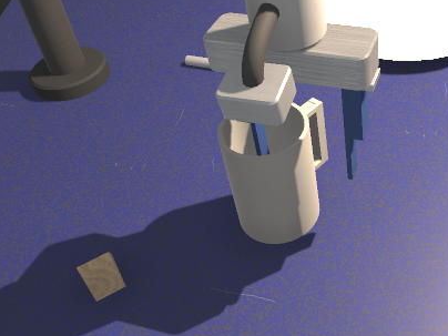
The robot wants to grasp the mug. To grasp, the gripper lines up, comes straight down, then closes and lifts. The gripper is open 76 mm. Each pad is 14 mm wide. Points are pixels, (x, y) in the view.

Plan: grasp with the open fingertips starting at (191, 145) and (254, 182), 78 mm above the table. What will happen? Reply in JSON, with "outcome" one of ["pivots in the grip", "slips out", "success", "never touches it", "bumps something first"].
{"outcome": "bumps something first"}
